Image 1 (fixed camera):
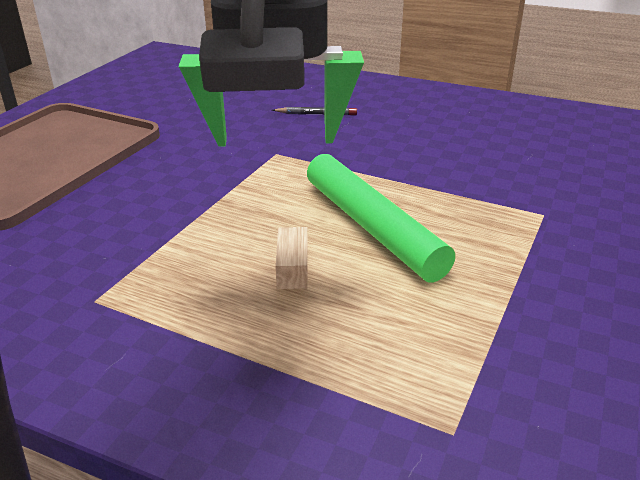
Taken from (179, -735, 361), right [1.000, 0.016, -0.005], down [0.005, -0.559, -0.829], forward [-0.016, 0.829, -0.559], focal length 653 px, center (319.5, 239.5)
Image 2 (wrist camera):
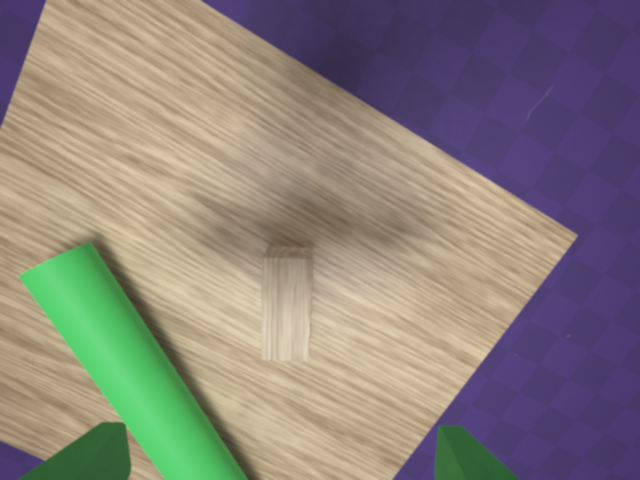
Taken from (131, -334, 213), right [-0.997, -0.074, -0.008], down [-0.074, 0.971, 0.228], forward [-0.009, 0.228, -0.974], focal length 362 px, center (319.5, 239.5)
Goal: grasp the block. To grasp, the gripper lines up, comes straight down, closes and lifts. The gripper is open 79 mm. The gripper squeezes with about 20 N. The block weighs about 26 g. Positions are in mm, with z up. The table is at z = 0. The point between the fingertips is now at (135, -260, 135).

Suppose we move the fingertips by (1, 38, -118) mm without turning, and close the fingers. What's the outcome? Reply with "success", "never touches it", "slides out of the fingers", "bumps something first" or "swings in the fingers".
success

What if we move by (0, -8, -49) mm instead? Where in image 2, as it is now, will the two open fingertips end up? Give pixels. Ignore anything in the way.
(194, 328) and (400, 330)
